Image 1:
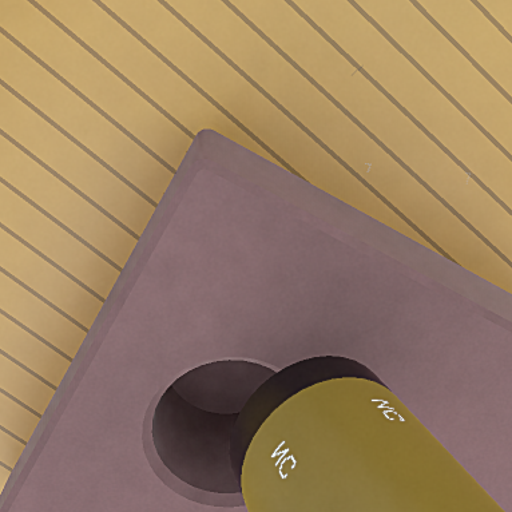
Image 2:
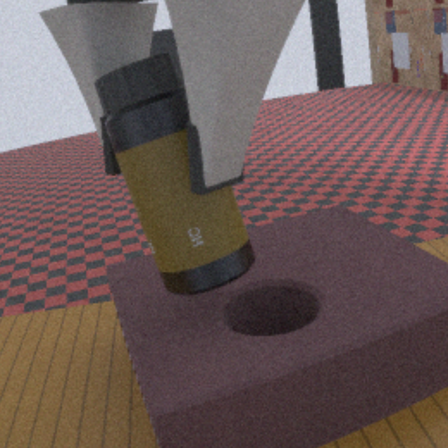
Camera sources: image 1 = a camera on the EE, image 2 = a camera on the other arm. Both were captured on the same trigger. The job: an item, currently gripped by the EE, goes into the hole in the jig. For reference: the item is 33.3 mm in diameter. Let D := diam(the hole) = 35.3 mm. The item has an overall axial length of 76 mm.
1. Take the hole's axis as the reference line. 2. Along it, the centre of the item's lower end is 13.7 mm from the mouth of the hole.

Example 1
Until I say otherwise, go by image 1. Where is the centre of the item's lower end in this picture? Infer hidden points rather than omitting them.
(308, 427)
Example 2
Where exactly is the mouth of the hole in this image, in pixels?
(230, 435)
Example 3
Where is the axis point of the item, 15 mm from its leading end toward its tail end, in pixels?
(343, 482)
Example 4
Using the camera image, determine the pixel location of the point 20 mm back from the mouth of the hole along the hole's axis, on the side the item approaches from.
(233, 506)
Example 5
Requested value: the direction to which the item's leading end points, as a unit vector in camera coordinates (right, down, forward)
[-0.30, -0.24, 0.92]
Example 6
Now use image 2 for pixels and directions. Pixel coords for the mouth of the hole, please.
(270, 304)
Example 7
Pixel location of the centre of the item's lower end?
(212, 276)
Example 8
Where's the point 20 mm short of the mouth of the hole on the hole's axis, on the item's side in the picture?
(264, 255)
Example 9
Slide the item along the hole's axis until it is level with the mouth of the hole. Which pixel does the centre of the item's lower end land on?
(217, 309)
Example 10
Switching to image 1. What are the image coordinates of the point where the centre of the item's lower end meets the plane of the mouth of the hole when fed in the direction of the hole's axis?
(298, 386)
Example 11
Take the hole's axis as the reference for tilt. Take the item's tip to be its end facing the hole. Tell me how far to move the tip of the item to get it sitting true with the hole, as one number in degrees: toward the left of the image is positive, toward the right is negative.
-14°
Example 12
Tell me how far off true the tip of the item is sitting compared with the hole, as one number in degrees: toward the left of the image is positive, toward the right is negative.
14°
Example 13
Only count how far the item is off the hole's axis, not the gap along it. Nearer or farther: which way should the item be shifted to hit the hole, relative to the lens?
Farther
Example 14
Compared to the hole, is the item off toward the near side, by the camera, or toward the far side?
Toward the near side, 10 mm.
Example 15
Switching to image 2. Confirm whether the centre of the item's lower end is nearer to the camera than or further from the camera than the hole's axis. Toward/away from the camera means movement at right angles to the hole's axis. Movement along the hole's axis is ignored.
further
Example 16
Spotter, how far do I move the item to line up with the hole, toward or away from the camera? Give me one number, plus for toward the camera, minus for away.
+2 mm
